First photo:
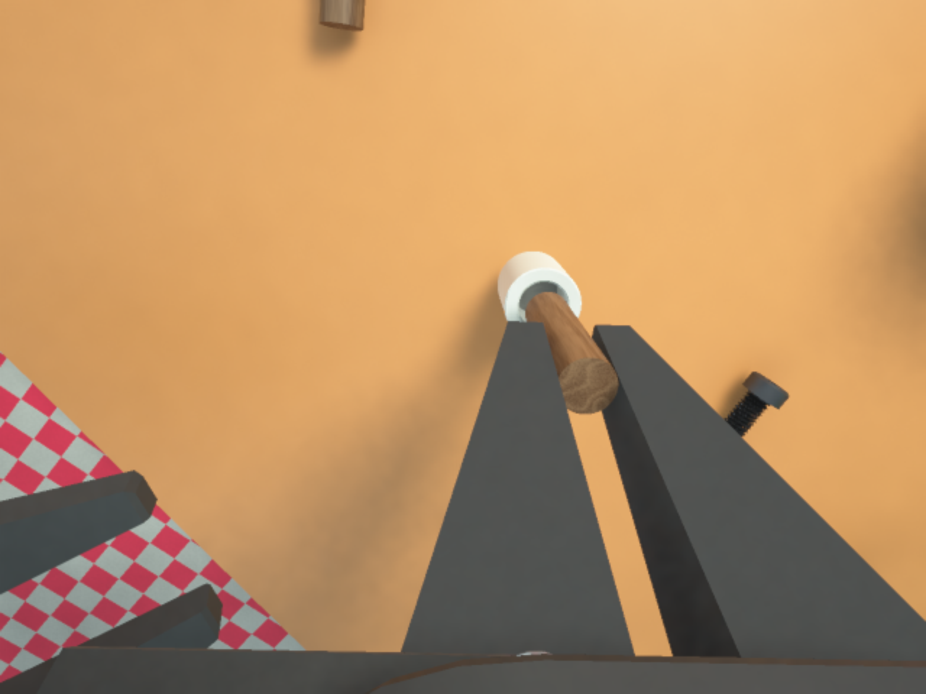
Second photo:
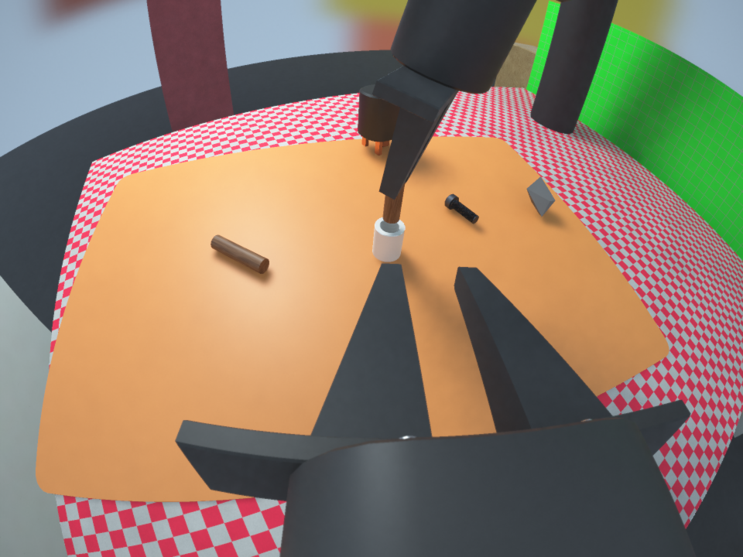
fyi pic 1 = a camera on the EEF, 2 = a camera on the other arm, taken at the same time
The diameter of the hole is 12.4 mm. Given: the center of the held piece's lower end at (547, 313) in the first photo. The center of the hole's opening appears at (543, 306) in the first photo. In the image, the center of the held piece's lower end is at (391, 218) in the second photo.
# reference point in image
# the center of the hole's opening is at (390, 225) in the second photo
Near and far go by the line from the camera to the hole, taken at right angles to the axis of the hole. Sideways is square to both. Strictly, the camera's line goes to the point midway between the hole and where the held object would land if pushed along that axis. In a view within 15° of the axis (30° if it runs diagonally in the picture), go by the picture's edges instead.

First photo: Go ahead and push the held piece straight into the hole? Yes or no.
Yes. It's lined up and straight, so slide it straight in.
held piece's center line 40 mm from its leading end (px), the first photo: (580, 373)
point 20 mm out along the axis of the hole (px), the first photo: (556, 329)
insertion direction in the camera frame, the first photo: [-0.02, -0.33, 0.94]
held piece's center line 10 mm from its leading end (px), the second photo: (392, 205)
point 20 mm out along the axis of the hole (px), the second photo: (393, 201)
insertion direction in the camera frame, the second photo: [-0.06, 0.64, 0.76]
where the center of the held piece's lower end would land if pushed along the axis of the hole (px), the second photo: (390, 225)
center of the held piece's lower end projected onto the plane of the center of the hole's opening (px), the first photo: (543, 306)
